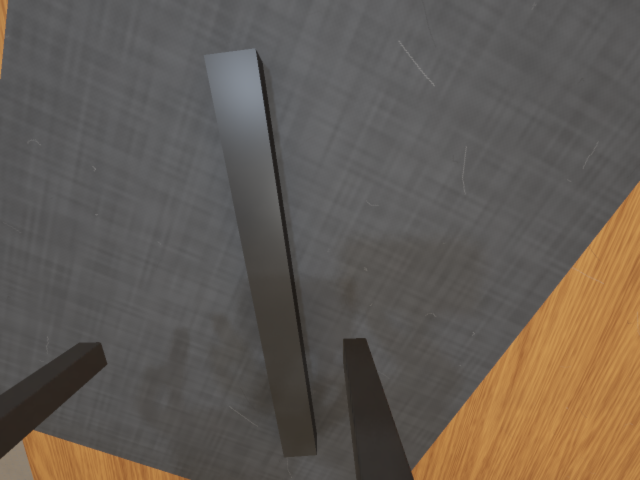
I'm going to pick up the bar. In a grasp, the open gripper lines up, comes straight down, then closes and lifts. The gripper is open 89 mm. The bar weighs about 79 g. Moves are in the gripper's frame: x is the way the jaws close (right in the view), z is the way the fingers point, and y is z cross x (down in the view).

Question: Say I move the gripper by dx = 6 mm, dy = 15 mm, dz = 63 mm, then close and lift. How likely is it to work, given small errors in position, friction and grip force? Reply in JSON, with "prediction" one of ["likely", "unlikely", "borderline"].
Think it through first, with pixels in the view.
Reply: Open fingertips: (205, 303) and (344, 300)
Their height above the table: 6 mm
Way in: clear.
The fingers overlap it by 8 mm from their tips.
Width at the pads: 24 mm
Once gripped, the pads press on it about 5° from head-on.
Weight: about 79 g
Center of mass: (275, 294), 6 mm horizontally from the middle of where it's gripped
The pads can hold that.
Answer: {"prediction": "likely"}

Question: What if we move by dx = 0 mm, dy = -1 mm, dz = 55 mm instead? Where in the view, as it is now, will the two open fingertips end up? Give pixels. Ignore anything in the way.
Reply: (184, 286) and (334, 283)

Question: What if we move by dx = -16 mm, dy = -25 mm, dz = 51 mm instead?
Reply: (144, 250) and (305, 246)

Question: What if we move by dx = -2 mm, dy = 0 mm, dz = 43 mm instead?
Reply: (169, 297) and (332, 294)
